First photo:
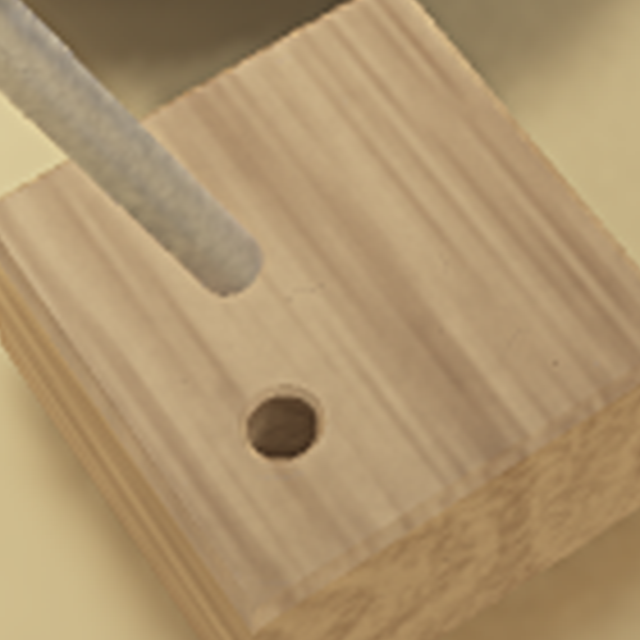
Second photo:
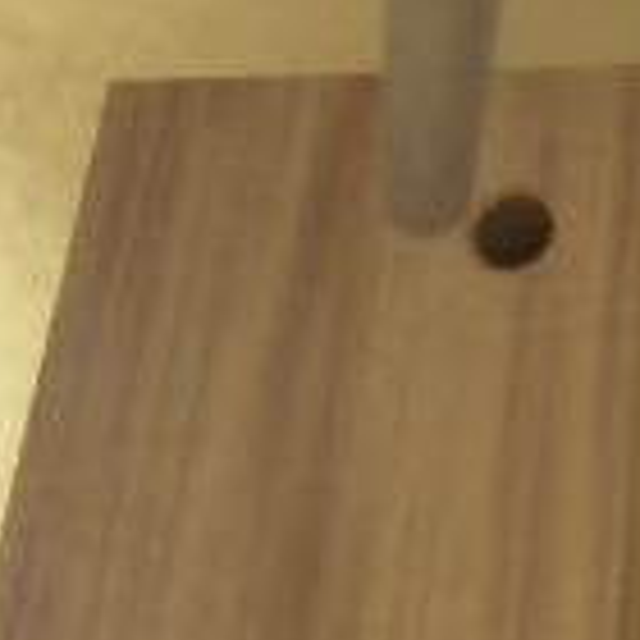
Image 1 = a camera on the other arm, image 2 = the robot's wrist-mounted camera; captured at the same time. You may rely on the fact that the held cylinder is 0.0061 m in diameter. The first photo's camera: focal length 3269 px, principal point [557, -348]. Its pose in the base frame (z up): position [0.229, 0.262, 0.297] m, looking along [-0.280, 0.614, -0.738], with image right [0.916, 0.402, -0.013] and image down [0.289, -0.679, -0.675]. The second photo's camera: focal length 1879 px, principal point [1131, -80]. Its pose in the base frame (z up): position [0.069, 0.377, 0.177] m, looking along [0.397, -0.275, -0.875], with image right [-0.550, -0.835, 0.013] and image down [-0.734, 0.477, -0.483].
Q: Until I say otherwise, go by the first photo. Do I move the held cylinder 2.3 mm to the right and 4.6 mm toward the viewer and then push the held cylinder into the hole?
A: Not yet. Tilt the held cylinder's tail end 19 degrees to the right and 4 degrees away from the viewer, pivoting on its lower end. Then make that move, and push it straight in.
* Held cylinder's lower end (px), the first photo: [231, 263]
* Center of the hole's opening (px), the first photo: [281, 423]
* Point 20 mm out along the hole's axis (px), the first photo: [264, 310]
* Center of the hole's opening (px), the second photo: [511, 228]
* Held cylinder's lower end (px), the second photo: [426, 197]
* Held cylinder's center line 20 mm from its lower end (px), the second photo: [434, 112]
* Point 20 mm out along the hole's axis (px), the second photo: [437, 138]
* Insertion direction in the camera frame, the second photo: [-0.01, 0.48, 0.88]
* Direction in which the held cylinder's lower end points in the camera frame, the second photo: [-0.34, 0.40, 0.85]
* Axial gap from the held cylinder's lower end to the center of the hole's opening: 21.1 mm
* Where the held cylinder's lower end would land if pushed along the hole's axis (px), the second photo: [507, 287]
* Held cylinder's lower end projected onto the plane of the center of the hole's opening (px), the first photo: [250, 385]
